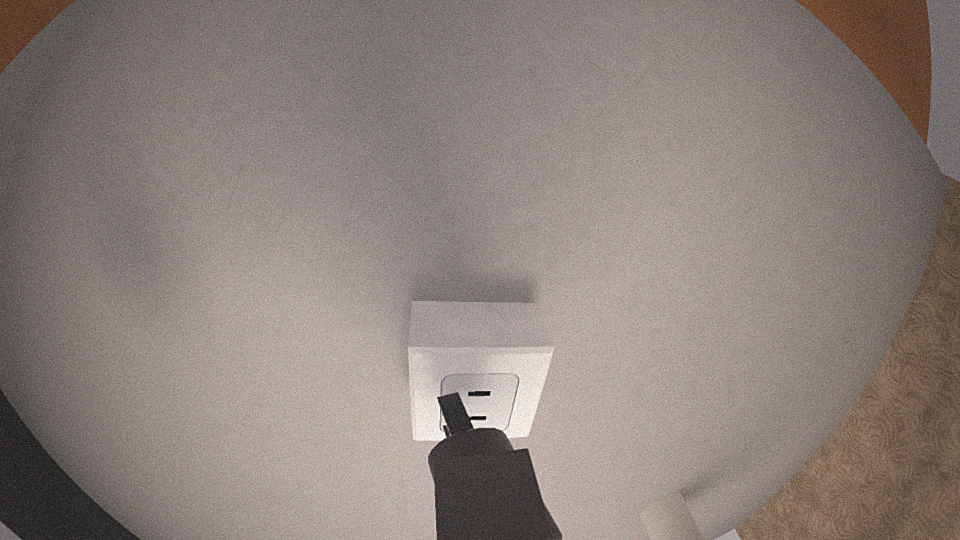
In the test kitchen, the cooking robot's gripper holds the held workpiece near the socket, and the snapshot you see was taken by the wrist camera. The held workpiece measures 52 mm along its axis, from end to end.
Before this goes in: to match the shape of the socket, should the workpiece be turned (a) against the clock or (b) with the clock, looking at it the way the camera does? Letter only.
b
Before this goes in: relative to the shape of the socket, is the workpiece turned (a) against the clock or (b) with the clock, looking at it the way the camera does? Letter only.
a
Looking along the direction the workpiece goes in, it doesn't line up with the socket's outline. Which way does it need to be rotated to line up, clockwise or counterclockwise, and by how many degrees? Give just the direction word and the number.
clockwise 8
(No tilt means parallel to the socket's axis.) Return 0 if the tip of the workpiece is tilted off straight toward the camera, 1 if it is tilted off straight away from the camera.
1
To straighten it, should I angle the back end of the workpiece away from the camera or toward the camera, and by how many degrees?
Away from the camera, 3 degrees
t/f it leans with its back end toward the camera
true
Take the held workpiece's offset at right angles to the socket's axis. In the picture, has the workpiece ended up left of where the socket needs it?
Yes
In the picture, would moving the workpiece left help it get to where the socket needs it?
No
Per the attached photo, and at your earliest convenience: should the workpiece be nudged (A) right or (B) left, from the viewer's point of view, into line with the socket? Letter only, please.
A
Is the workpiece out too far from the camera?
No
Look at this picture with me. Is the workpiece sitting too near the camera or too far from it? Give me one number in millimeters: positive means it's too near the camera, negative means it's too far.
+9.2 mm
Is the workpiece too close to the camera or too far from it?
Too close
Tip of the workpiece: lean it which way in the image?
Right
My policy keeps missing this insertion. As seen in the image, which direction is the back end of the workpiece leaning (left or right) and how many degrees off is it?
Right, 12 degrees
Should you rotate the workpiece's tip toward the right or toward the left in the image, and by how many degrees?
Toward the right, 12°
